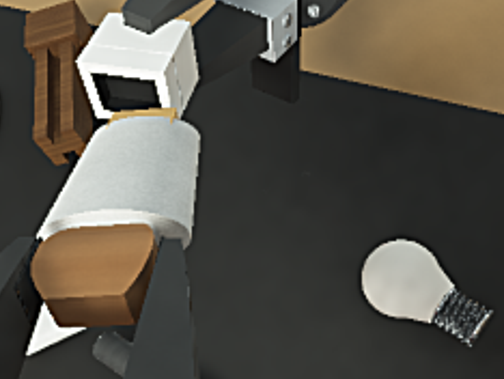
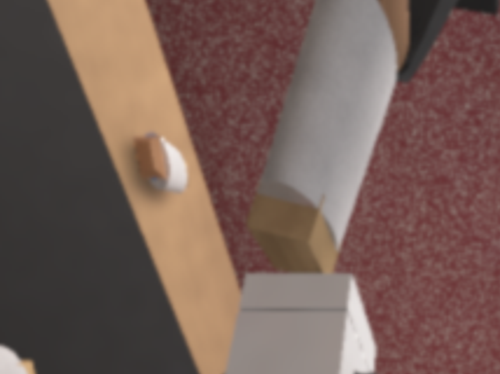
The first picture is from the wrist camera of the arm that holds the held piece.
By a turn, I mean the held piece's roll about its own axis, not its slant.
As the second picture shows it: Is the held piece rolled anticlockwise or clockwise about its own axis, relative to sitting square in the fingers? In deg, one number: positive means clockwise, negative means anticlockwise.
+5
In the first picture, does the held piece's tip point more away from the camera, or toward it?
Away
